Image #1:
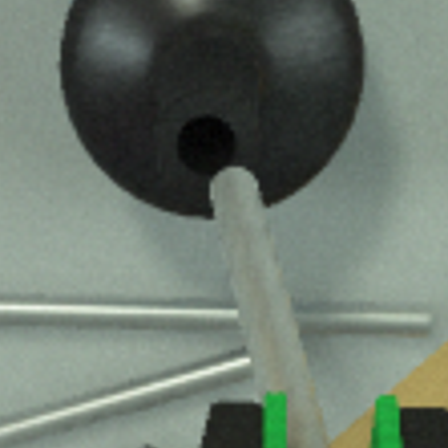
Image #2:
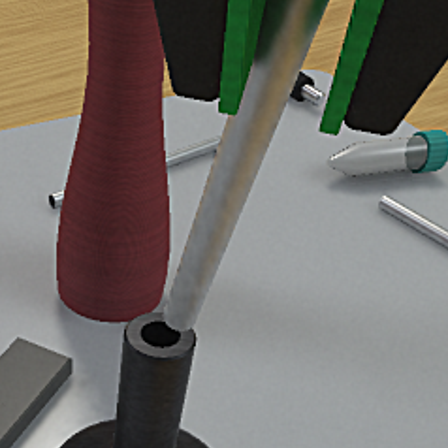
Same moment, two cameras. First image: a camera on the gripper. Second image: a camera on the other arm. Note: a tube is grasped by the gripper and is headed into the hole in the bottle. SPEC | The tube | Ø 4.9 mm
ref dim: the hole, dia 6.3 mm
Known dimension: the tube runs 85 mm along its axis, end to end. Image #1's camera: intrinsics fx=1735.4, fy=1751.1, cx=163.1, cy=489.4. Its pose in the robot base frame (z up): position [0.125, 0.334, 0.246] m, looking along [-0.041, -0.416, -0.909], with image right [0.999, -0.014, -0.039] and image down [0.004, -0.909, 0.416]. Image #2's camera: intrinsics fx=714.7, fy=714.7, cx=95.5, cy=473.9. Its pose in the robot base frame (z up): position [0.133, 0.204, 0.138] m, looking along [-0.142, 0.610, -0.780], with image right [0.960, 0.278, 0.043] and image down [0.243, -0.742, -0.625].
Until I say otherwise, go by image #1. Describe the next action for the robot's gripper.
Tilt the tube's back end 8° left and 16° up in the image, pivoting on its tip. Move the tube 2.9 mm left and 2.9 mm up in the image. Then slide it straight in.
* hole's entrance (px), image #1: (206, 145)
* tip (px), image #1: (233, 188)
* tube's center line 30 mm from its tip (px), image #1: (279, 366)
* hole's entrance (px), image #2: (160, 334)
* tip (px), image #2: (179, 316)
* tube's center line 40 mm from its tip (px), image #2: (268, 79)
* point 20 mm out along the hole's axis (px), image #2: (177, 218)
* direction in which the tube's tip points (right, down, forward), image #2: [-0.10, 0.35, 0.93]
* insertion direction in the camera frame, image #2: [-0.04, 0.62, 0.78]
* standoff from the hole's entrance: 6.5 mm
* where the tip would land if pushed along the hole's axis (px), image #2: (174, 350)
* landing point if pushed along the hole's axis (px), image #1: (233, 172)
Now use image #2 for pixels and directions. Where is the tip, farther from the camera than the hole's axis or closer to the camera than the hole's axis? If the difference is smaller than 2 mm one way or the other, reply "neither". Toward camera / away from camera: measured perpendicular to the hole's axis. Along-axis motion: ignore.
closer
